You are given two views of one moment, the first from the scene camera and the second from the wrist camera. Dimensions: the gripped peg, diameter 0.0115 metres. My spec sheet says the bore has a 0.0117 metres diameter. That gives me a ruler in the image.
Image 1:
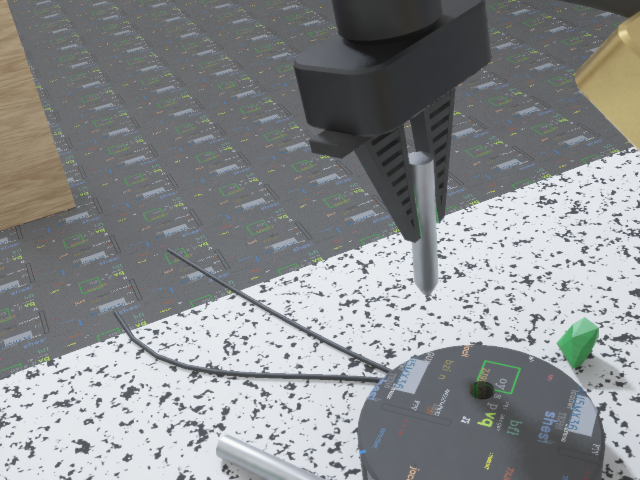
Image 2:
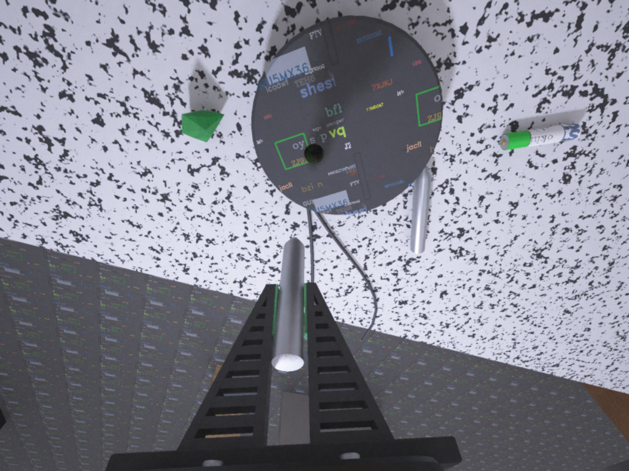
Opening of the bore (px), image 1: (481, 390)

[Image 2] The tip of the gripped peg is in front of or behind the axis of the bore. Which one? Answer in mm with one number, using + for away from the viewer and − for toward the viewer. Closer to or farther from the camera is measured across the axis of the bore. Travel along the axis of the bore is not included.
+38.6

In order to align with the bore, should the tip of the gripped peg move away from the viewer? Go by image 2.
No
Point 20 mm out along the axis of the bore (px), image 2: (315, 167)
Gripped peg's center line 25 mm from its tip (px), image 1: (424, 249)
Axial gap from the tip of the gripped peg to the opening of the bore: 32.2 mm
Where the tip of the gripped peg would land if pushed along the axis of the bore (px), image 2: (295, 211)
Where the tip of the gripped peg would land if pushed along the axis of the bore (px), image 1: (429, 342)

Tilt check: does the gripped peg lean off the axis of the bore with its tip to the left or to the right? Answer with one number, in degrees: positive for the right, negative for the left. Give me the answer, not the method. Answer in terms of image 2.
+0.5

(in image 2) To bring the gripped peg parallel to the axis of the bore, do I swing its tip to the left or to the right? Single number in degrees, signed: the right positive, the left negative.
-0.5
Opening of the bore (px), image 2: (313, 153)

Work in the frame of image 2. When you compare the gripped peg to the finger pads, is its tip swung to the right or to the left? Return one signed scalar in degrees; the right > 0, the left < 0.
+0.9
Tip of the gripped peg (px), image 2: (294, 240)
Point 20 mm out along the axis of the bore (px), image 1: (481, 358)

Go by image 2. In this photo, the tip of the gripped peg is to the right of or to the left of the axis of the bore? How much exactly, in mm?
11.3 mm left
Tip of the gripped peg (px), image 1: (426, 292)
